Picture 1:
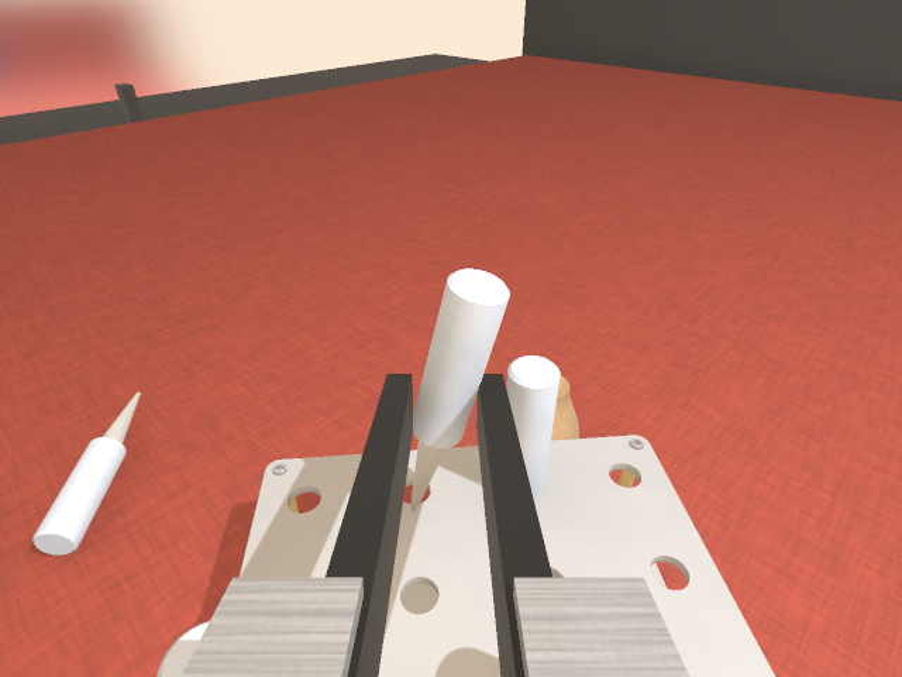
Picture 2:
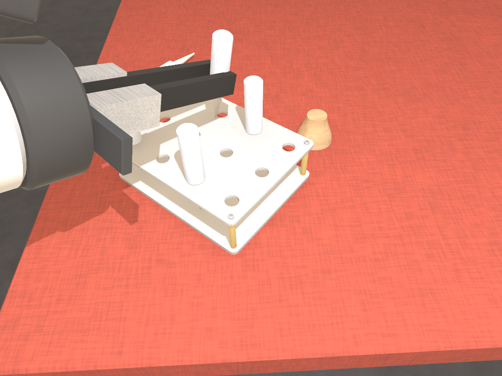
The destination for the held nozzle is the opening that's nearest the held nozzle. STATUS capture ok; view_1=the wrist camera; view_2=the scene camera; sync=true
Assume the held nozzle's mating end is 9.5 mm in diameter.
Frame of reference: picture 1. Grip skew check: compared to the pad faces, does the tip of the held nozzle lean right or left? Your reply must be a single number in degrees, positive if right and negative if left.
-13

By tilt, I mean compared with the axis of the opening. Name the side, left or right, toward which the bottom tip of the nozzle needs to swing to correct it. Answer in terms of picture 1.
right

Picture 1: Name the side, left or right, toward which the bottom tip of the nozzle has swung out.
left

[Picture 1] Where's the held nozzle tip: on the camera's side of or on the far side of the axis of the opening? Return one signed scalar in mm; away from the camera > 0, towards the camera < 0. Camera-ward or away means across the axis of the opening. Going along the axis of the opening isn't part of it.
-7.9

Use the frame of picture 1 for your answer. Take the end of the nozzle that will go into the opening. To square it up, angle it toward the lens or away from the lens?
Toward the lens

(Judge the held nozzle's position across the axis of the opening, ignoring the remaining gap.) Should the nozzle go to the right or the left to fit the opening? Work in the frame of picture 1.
It should go to the right.

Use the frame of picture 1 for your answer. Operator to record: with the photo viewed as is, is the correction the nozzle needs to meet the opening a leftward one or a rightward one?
Rightward
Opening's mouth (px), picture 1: [414, 491]
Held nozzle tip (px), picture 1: [413, 510]
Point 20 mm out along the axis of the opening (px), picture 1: [412, 448]
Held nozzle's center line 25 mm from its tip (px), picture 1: [428, 458]
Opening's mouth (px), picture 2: [222, 113]
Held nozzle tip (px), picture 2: [215, 117]
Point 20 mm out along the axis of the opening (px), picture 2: [220, 95]
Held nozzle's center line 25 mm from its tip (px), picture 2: [217, 97]
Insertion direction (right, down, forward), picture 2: [0.01, 0.66, 0.75]
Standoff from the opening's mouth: 0.4 mm
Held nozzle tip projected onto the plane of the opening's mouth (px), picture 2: [215, 117]
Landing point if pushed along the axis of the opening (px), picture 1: [413, 510]
